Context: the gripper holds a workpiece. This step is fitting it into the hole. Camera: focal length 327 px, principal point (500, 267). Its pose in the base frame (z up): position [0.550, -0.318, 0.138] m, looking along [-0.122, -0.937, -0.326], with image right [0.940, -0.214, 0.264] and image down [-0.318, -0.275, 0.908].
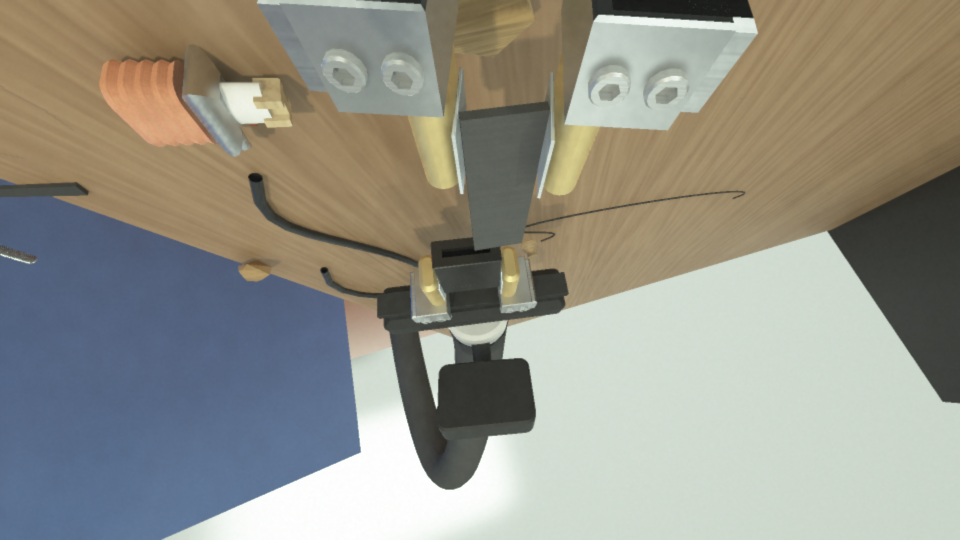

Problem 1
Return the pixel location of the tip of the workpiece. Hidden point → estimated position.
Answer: (497, 243)

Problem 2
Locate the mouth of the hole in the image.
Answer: (466, 251)

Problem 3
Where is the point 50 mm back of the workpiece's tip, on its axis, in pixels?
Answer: (502, 162)

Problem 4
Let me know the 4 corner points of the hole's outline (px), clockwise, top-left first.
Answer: (441, 249), (489, 244), (490, 252), (442, 257)

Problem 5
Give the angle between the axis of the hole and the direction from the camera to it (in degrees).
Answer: 23°

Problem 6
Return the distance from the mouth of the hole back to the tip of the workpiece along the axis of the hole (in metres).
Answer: 0.0055 m

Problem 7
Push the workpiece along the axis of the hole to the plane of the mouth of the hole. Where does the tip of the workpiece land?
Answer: (497, 249)

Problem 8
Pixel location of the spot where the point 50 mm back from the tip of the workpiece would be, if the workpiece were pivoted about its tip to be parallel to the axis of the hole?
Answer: (502, 162)

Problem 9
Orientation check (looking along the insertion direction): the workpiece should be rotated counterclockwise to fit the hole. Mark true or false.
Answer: False

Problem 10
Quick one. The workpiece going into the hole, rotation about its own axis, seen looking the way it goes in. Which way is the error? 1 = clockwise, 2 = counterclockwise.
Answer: 2

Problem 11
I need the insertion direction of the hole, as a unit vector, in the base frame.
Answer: [-0.25, -0.97, 0.00]

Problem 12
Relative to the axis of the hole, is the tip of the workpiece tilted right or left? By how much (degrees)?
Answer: 0°

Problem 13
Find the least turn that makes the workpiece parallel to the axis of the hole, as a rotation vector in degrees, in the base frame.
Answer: [0, 0, 0]

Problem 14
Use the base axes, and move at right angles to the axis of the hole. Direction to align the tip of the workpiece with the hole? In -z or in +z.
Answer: -z

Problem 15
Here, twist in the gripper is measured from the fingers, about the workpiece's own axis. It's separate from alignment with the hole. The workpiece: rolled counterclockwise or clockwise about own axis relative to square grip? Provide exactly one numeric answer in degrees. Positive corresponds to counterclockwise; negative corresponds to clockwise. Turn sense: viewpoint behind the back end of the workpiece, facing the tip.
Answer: 13

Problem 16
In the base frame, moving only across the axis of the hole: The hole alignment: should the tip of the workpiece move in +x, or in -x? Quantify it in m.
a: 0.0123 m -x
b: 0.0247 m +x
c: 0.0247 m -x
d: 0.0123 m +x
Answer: a
